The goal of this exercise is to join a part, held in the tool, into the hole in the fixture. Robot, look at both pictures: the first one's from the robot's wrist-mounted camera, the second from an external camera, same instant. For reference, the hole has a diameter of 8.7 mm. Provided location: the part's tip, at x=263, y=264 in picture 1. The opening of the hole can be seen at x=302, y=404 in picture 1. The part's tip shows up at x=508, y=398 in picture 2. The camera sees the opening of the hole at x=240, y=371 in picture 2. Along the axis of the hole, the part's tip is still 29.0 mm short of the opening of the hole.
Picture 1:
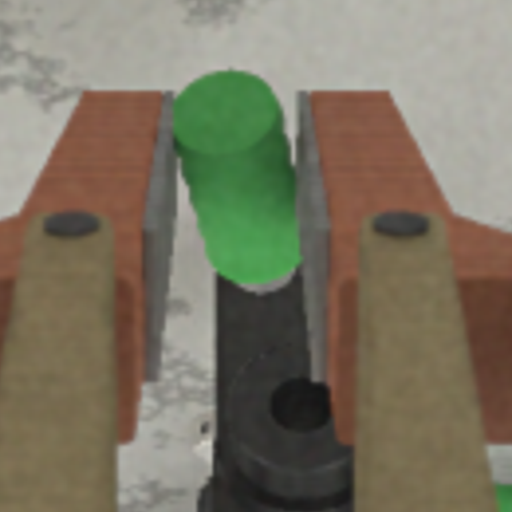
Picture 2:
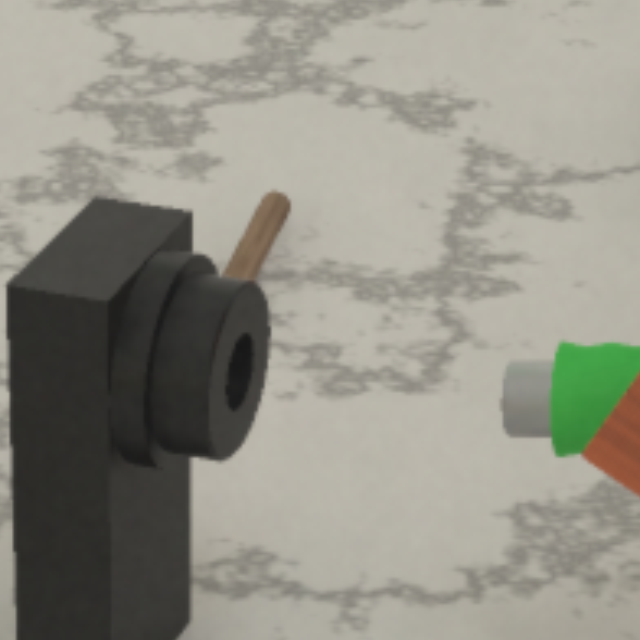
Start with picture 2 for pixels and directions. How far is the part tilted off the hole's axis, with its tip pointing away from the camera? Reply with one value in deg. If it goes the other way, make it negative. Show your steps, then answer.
Tip at x=508, y=398
10 mm back along its center line: x=603, y=400
If it were straight, that would be at x=601, y=414
The difference has a component of 0.9 px farther from the camera
At about 1.93 px/mm, that's 0.9 / 1.93 = 0.5 mm
Its tail end leans asin(0.5 / 10) = 3° that way, so its tip points closer to the camera
So: -3
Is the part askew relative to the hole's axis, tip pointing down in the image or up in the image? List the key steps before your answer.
Tip at x=508, y=398
10 mm back along its center line: x=603, y=400
If it were straight, that would be at x=601, y=414
The difference has a component of 13.9 px up in the image
At about 9.53 px/mm, that's 13.9 / 9.53 = 1.5 mm
Its tail end leans asin(1.5 / 10) = 9° that way, so its tip points down in the image
So: Down
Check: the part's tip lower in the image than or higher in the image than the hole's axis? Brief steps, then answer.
Tip at x=508, y=398, hole at x=240, y=371
Gap along the axis ≈ 29.0 mm
Pushed straight in, it lands at x=252, y=355
Its miss has a component of 18.0 px up in the image
Scale that way ≈ 9.16 px/mm
Offset = 18.0 / 9.16 = 2.0 mm
So: Higher
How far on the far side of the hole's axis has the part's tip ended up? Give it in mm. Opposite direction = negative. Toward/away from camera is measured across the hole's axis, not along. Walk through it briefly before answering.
Picture 2: tip at x=508, y=398, hole at x=240, y=371
Picture 1: tip at x=263, y=264, hole at x=302, y=404
Let g be the gap along the axis, d the offset away from picture 2's camera, and s the offset downward in picture 2
s ≈ -2.0 mm
In picture 2 it looks 28.6 mm out along the axis: 0.95 g + 0.31 d = 28.6
In picture 1 it looks -4.0 mm across the axis (right is positive): -0.88 d + 0.47 s = -4.0
Solving: g = 29.0 mm, d = 3.5 mm
So: 3.5
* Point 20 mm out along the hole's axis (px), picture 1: x=298, y=309
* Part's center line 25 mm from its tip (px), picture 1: x=229, y=135
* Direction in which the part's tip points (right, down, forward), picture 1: [0.16, 0.66, 0.73]
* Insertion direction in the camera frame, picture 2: [-0.90, -0.19, 0.39]
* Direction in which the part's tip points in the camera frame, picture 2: [-0.93, -0.04, 0.36]
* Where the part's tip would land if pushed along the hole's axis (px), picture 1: x=271, y=405
